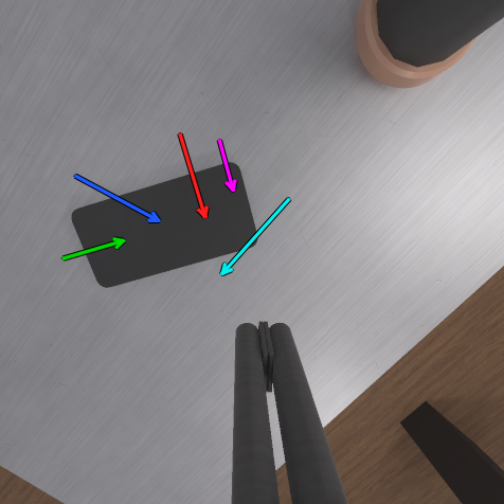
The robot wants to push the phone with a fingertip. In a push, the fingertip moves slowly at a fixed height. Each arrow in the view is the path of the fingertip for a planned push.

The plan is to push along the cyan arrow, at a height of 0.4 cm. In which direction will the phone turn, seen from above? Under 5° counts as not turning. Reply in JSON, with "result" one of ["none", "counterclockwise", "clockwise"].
{"result": "clockwise"}
